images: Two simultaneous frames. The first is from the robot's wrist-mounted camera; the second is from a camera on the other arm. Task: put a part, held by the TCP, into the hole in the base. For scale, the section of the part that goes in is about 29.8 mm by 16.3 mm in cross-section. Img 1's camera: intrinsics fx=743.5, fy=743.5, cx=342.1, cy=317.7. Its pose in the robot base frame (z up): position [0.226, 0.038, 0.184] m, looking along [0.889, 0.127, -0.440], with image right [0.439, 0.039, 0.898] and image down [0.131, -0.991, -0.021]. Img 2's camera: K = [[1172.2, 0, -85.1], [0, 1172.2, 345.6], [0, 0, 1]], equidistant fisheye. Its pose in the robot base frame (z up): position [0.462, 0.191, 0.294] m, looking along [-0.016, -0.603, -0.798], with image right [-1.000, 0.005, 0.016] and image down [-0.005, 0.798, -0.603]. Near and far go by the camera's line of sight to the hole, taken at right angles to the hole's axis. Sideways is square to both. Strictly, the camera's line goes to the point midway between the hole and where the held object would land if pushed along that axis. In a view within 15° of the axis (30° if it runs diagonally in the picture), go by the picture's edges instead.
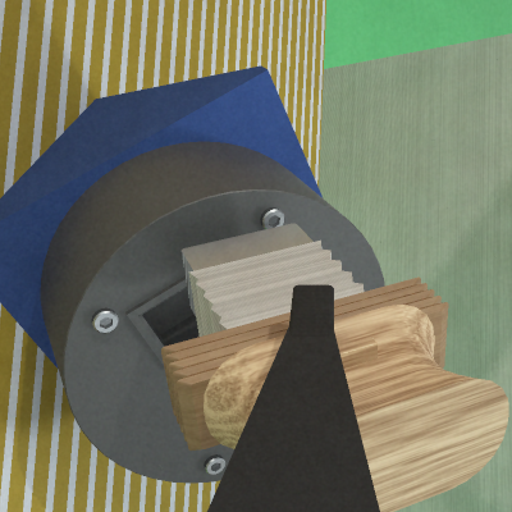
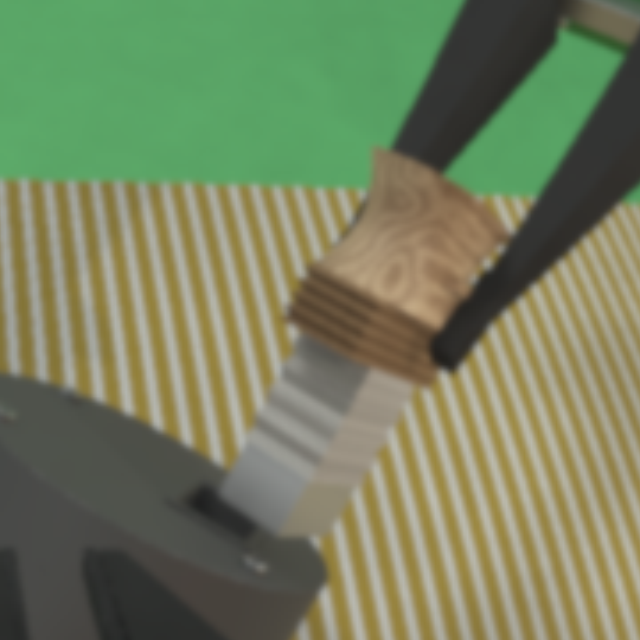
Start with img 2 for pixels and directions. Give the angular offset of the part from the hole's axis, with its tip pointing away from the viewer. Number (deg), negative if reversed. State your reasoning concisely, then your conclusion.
If it were straight, the part would be seen about 77° from end-on
It's seen about 79° from end-on
Its tail end leans 79 - 77 = 2° away from the viewer, so its tip points toward the viewer
Answer: -2
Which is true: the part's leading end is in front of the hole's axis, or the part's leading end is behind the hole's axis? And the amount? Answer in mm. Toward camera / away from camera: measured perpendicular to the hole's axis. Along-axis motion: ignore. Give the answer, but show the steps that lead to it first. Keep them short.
Img 2: tip at [274, 518], hole at [224, 509]
Img 1: tip at [241, 262], hole at [207, 308]
Let g be the gap along the axis, d the offset away from img 2's camera, and s the offset to the right in img 2
s ≈ 10.7 mm
In img 2 it looks 3.6 mm out along the axis: 0.97 g + 0.24 d = 3.6
In img 1 it looks 13.5 mm across the axis (right is positive): -1.0 d - 0.02 s = 13.5
Solving: g = 7.1 mm, d = -13.7 mm
Answer: 13.7 mm in front
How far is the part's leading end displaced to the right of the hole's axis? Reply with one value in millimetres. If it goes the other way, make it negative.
+10.7
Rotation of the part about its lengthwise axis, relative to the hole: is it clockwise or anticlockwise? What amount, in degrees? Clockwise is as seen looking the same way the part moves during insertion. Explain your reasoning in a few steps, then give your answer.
Across its tip, its midline runs from [247, 499] to [301, 536]
Matched to the hole, that would run from [243, 500] to [304, 535]
So it's rolled about 19° clockwise
Answer: 19 degrees clockwise
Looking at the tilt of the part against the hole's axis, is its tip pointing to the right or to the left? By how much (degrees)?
0 degrees
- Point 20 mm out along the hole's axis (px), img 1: [232, 346]
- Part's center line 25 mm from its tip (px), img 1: [277, 311]
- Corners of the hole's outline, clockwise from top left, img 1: [142, 316], [242, 255], [267, 301], [173, 359]
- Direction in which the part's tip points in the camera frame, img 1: [-0.43, -0.50, 0.75]
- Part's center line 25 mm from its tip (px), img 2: [330, 417]
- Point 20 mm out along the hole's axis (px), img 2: [267, 433]
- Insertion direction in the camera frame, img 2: [-0.42, 0.87, 0.24]
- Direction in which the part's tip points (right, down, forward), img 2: [-0.43, 0.88, 0.21]
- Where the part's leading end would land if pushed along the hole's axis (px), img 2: [257, 545]
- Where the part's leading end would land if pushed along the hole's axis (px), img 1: [232, 251]
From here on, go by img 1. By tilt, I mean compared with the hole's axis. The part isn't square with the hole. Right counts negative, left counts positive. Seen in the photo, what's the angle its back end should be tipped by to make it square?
-2°
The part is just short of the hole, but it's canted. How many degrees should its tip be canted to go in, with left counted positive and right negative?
+2°
